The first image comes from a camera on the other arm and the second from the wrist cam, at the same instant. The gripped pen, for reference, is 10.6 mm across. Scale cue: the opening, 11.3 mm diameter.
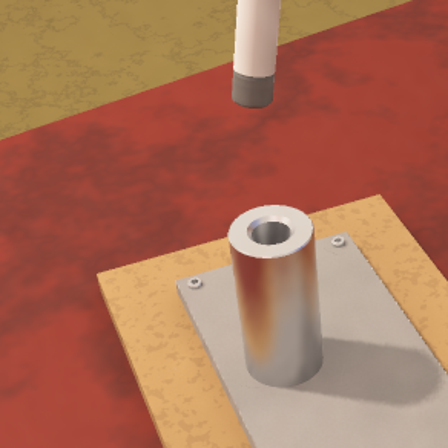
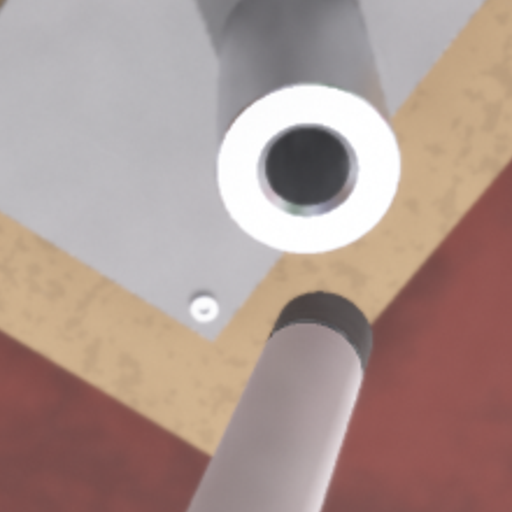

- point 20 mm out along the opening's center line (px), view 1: (264, 171)
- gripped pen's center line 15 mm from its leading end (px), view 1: (256, 46)
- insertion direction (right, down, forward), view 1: [0.04, 0.74, 0.68]
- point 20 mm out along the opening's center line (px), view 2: (315, 234)

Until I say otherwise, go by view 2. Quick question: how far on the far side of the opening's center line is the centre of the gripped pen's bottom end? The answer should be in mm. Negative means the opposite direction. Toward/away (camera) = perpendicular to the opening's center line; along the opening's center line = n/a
1.8

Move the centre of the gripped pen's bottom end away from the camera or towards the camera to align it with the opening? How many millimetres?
1.8 mm towards
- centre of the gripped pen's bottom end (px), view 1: (251, 102)
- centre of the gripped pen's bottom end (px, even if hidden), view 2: (325, 332)
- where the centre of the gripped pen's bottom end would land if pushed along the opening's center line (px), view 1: (265, 228)
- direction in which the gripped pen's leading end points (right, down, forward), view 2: [0.27, -0.37, 0.89]
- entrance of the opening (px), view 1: (270, 229)

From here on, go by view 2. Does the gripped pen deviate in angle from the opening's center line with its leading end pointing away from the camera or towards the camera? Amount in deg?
4 degrees away
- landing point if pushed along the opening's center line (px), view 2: (308, 183)
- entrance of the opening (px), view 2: (307, 170)
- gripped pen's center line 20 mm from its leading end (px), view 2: (289, 422)
